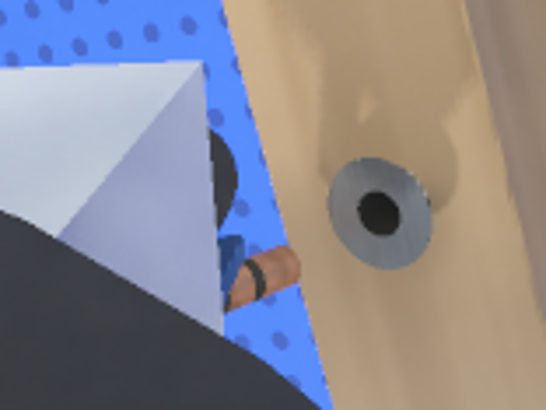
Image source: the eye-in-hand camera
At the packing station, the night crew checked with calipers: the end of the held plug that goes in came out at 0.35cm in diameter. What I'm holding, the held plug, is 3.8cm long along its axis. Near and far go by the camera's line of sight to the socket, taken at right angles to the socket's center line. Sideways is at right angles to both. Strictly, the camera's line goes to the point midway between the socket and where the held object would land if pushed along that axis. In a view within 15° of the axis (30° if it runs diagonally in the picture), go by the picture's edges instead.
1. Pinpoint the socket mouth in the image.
(379, 213)
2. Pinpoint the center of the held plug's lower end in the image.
(291, 263)
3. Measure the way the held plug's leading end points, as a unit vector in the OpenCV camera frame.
[0.65, -0.17, 0.74]
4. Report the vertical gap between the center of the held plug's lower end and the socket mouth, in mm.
2.0 mm
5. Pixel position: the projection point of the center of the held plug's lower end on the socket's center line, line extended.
(367, 222)
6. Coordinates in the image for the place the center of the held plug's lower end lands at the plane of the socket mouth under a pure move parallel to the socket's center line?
(304, 253)
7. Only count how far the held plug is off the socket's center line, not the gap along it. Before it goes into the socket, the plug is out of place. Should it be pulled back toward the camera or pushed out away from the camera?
Pulled back
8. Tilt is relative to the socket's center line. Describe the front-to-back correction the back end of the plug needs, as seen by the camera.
Leaning toward the camera
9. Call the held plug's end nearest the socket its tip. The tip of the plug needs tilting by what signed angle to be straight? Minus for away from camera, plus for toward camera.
-12.1°
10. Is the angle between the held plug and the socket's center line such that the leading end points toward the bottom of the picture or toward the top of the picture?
down
